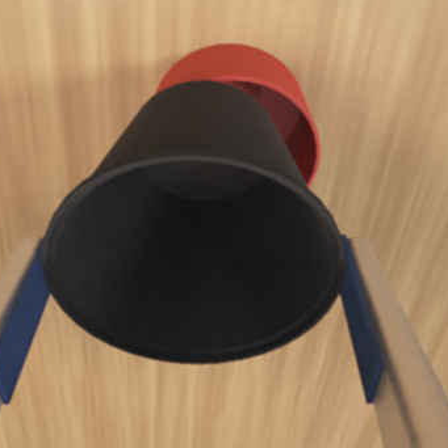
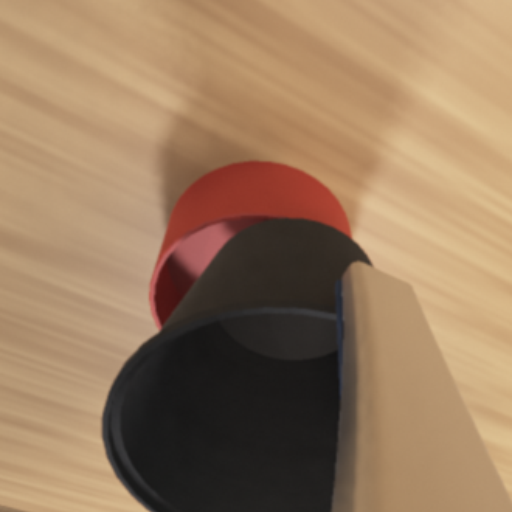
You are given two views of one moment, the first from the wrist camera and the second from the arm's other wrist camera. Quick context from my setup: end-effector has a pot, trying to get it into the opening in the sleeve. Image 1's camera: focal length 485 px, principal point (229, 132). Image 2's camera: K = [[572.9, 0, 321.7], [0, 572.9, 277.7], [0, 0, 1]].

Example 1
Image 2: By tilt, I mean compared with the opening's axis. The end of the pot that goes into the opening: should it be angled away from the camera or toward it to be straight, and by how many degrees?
Toward the camera, 3°
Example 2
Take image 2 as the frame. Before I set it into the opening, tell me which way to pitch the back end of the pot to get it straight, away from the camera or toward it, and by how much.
Away from the camera by 3°
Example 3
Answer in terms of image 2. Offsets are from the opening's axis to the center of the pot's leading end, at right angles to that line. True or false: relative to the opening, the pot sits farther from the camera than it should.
False
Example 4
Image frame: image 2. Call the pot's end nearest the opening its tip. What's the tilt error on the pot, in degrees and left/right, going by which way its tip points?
3° right
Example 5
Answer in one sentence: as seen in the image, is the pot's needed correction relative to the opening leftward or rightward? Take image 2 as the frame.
Its needed correction is leftward.
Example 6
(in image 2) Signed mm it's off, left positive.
-9 mm
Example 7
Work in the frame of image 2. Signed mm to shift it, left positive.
9 mm
